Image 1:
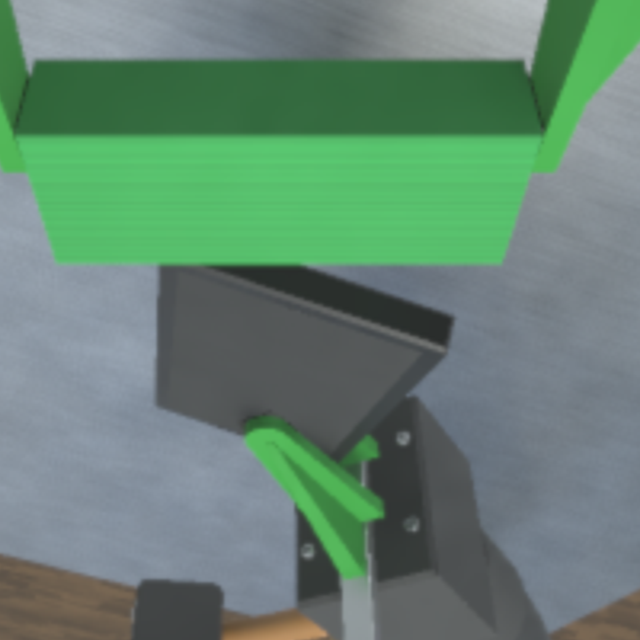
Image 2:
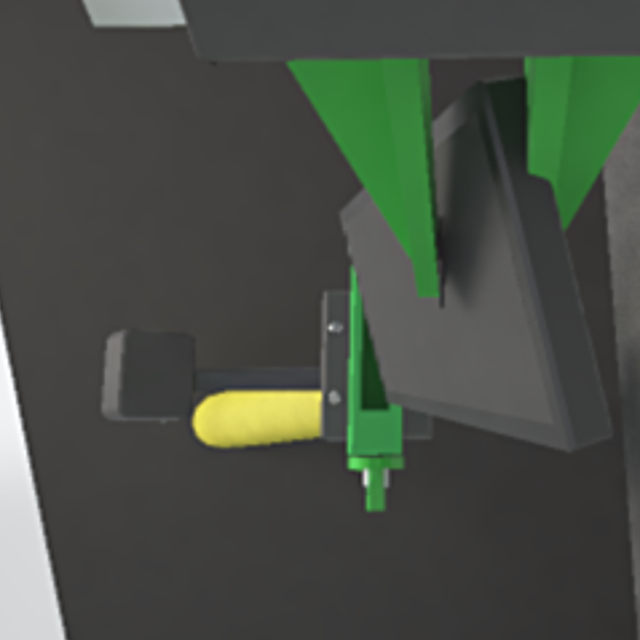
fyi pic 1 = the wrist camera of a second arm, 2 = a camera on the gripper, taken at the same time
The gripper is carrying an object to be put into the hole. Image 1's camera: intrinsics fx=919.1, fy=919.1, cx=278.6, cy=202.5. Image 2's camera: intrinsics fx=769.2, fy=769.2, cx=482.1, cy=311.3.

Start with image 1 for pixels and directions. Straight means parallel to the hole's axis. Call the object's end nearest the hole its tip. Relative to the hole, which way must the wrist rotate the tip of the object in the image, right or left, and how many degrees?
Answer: Left, 8 degrees
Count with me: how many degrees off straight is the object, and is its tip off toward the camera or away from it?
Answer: 13 degrees, toward the camera.
